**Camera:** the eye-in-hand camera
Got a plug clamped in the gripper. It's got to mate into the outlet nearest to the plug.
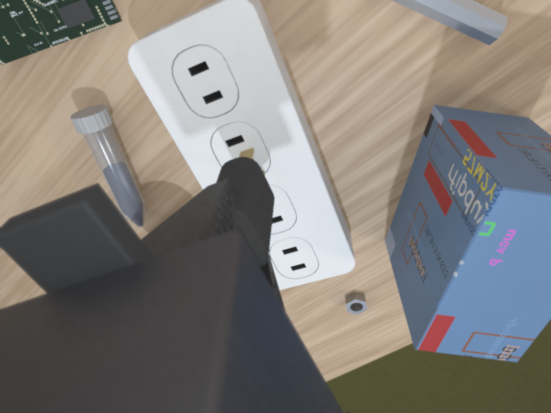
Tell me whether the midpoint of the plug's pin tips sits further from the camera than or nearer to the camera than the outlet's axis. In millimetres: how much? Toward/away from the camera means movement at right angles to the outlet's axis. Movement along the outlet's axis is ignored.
3.0 mm further
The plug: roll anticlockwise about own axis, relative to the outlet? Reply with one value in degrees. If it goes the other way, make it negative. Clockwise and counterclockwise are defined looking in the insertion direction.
0
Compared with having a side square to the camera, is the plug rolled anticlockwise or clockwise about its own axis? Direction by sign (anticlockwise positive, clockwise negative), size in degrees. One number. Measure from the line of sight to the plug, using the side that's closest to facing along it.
+35
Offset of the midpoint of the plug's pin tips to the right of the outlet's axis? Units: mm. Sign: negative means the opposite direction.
+6.5
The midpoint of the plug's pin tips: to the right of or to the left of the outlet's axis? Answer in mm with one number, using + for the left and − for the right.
-6.5
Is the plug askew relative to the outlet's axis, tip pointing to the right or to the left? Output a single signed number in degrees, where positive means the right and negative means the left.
0
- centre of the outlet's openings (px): (240, 153)
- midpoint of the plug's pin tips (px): (253, 162)
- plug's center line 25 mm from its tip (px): (246, 190)
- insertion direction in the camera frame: [0.05, -0.56, 0.83]
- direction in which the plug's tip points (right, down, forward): [0.06, -0.57, 0.82]
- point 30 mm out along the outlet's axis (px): (231, 187)
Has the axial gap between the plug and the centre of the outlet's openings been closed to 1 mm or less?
yes
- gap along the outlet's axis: 0.2 mm
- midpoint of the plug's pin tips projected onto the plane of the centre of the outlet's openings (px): (253, 162)
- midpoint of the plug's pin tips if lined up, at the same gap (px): (240, 153)
